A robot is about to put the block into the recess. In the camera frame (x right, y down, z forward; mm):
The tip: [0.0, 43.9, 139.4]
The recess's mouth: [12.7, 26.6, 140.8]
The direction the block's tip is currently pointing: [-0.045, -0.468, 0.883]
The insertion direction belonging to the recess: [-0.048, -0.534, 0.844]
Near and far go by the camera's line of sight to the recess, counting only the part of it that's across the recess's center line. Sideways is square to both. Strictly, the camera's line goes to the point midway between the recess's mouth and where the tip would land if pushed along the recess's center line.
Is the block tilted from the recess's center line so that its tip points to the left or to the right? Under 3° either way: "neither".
neither
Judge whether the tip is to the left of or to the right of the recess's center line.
Left
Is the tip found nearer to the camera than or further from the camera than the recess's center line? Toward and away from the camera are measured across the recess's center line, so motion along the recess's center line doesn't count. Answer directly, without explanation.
Further
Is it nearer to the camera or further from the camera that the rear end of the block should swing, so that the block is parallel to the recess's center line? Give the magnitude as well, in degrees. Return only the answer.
Further, 4°
